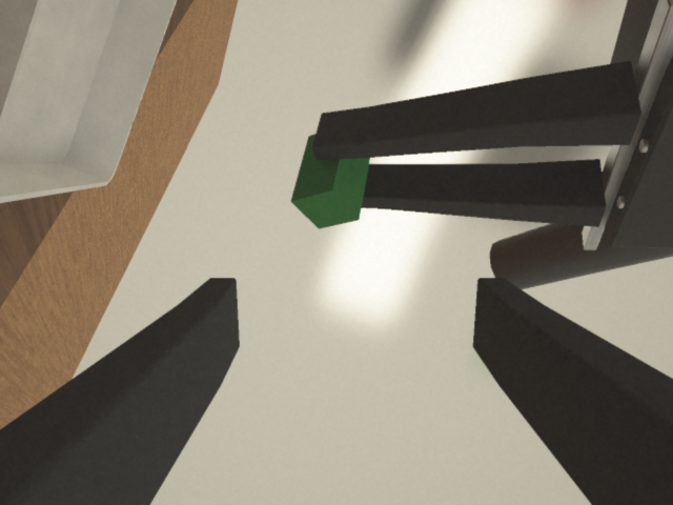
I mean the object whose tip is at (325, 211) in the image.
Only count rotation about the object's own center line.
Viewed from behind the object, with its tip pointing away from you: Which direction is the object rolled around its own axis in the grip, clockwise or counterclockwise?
Clockwise
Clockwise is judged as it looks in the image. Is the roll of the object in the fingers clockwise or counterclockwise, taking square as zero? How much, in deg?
Counterclockwise, 18 degrees
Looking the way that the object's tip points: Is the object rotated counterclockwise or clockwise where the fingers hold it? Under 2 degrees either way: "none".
Clockwise
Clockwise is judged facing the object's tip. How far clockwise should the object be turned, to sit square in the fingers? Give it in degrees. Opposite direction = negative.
18
